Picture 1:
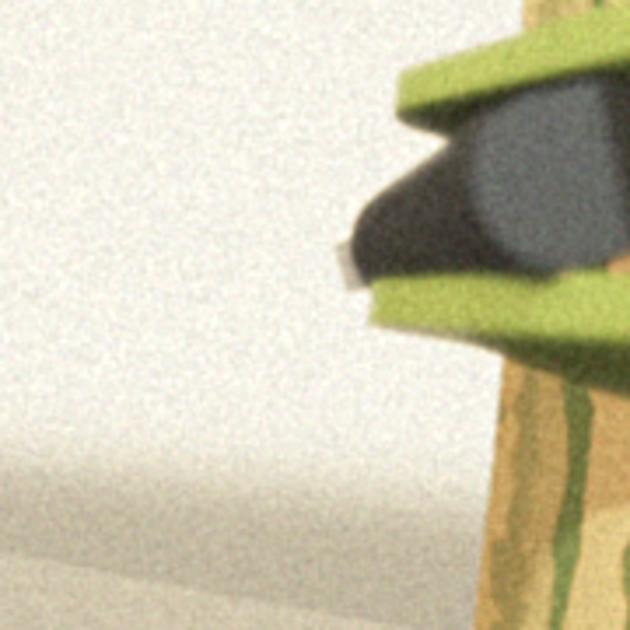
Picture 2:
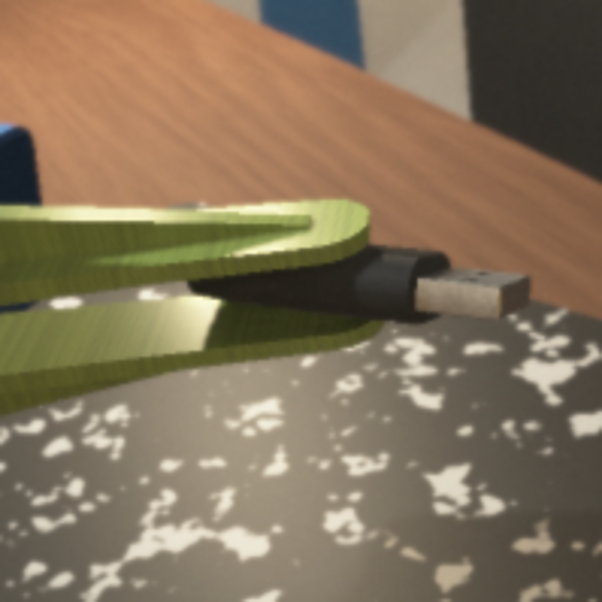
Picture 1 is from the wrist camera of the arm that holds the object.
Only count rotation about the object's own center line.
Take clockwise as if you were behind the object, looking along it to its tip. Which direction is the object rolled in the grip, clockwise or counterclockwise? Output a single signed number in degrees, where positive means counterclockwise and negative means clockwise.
+23
